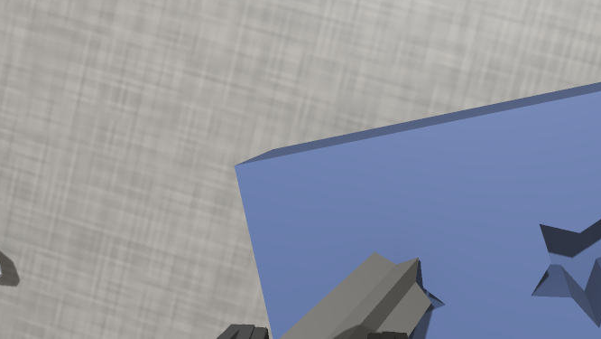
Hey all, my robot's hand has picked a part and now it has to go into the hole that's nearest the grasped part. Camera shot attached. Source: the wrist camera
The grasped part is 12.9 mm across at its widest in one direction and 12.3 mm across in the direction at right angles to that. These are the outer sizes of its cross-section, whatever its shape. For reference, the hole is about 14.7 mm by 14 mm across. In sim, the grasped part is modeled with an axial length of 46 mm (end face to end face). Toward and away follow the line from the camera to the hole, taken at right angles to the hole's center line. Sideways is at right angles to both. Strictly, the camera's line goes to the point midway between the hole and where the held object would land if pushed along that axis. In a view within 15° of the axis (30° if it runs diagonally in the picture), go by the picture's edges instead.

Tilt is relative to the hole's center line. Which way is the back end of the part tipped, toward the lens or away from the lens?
Away from the lens
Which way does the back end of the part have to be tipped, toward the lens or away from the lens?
Toward the lens
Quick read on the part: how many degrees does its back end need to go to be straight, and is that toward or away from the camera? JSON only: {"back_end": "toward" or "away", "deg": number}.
{"back_end": "toward", "deg": 5.2}
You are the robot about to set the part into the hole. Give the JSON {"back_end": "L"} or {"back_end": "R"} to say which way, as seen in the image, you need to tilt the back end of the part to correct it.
{"back_end": "R"}
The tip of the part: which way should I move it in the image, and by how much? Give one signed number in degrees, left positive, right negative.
8.8°
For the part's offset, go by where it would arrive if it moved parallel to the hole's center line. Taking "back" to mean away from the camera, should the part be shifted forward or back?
back
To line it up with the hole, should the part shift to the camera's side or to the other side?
the other side
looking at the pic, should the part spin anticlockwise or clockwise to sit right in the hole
anticlockwise
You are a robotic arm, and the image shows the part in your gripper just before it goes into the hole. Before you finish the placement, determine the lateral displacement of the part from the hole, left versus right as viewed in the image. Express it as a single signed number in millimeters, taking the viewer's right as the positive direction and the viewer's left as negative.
-1.9 mm
